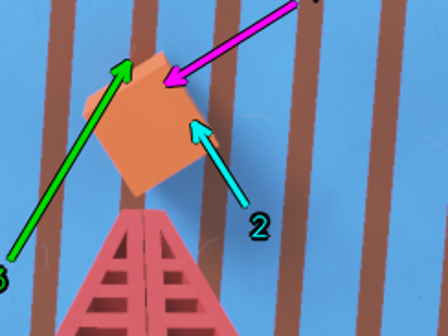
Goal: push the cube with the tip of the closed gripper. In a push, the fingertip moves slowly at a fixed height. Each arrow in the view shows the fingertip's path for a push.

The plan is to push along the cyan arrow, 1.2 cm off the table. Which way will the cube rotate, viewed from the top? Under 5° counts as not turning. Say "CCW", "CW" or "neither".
CCW
